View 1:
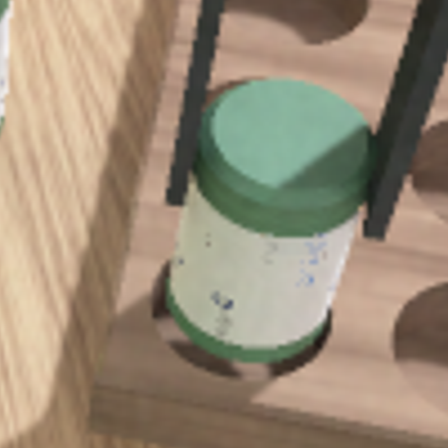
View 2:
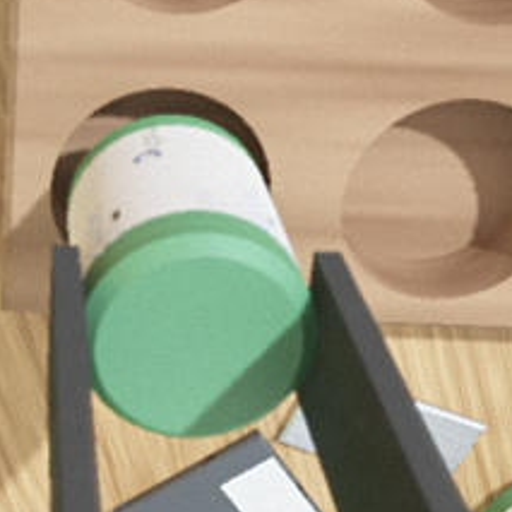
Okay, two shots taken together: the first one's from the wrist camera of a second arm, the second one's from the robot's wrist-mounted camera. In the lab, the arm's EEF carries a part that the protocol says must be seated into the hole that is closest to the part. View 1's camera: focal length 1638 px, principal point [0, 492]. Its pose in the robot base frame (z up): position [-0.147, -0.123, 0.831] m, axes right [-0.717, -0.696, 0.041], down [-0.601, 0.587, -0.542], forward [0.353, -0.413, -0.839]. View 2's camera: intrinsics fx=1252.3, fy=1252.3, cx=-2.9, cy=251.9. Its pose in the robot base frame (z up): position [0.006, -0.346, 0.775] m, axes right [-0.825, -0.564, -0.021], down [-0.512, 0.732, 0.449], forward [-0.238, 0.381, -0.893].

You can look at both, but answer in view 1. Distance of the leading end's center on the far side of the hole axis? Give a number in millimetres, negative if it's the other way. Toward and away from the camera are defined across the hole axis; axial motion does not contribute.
-0.7
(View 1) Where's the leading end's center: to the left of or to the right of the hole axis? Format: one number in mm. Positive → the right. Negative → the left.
+0.5
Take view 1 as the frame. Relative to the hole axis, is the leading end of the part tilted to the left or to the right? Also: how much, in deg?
0 deg
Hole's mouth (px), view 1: [241, 307]
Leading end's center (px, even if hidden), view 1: [244, 306]
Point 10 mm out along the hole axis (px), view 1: [251, 270]
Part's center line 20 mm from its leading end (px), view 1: [264, 230]
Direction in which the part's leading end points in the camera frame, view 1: [-0.04, 0.54, 0.84]
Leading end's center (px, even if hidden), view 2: [163, 200]
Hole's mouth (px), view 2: [160, 192]
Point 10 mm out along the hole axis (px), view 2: [166, 221]
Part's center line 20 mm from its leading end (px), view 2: [178, 261]
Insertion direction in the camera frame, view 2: [0.02, -0.45, 0.89]
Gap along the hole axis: 1.2 mm
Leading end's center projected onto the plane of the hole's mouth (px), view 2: [162, 197]
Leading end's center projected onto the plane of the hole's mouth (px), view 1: [243, 310]
